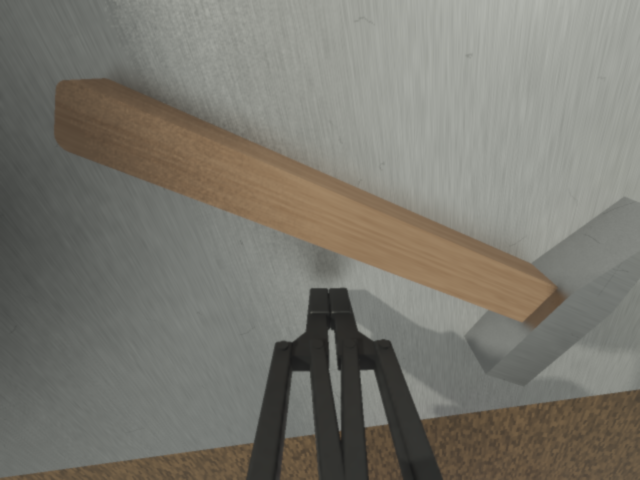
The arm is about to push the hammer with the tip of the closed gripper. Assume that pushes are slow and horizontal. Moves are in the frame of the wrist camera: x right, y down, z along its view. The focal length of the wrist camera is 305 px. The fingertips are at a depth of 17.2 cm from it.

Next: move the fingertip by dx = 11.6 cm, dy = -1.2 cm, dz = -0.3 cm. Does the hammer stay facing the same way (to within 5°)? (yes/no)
no

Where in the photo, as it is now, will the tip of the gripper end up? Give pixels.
(537, 275)

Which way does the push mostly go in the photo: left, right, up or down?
right

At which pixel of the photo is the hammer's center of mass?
(524, 300)
